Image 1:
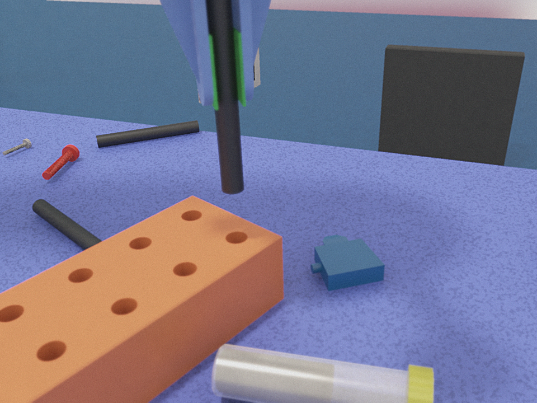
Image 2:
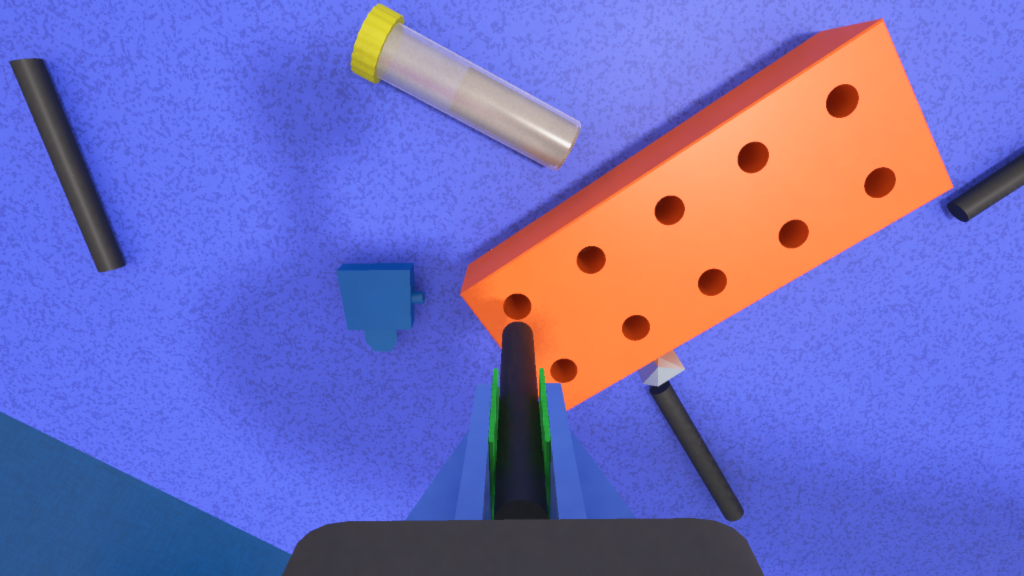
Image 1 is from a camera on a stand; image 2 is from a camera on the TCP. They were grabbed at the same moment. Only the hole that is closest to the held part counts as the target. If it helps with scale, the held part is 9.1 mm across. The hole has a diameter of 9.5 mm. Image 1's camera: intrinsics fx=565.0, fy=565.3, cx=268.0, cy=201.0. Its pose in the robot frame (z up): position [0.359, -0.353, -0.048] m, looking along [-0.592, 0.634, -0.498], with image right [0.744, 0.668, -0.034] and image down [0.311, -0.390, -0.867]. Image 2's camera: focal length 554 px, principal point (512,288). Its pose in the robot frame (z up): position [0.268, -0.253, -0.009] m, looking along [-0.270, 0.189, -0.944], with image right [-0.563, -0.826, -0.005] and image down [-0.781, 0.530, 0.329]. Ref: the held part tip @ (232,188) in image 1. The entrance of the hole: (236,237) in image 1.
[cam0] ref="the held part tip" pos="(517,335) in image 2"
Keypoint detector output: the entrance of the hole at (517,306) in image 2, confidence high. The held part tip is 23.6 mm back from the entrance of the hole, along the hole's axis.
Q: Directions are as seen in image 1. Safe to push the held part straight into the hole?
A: Yes. It's lined up and straight, so slide it straight in.
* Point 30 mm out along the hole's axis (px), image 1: (231,174)
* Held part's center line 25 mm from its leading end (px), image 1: (228,131)
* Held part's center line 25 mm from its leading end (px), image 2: (518,377)
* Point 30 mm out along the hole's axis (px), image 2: (517,345)
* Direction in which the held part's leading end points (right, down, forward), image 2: [0.00, -0.33, 0.94]
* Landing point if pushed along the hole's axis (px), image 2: (517,306)
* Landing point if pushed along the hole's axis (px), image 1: (236,237)
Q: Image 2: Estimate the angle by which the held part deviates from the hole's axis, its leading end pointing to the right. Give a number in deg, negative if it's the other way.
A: 0
